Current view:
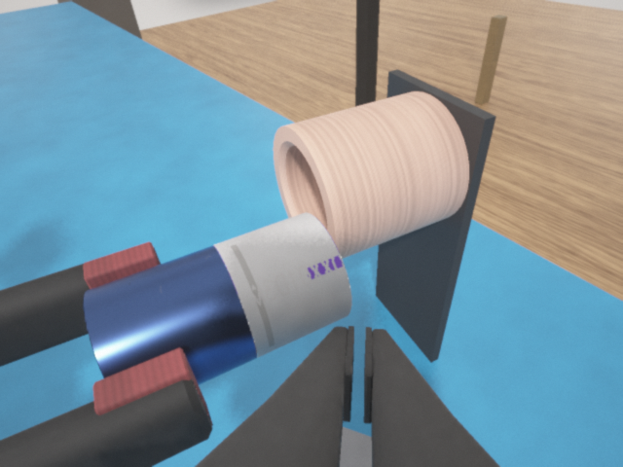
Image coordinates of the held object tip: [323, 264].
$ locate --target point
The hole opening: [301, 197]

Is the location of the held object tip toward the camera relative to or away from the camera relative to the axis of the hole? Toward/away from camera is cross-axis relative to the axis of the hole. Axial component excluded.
Toward
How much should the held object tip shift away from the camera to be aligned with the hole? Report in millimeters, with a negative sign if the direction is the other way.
19.8
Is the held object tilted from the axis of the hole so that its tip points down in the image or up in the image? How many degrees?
Up, 1 degree
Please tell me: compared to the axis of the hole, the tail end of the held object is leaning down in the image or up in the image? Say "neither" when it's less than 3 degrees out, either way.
neither
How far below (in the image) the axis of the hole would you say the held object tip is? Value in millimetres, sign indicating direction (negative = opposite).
22.6
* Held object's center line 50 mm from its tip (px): [153, 334]
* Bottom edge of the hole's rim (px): [318, 246]
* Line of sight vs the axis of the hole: 72 degrees
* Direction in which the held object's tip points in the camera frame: [0.89, -0.34, 0.32]
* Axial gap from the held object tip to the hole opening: 6.8 mm
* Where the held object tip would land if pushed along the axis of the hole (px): [343, 257]
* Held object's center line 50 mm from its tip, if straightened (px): [153, 331]
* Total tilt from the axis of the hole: 1 degree
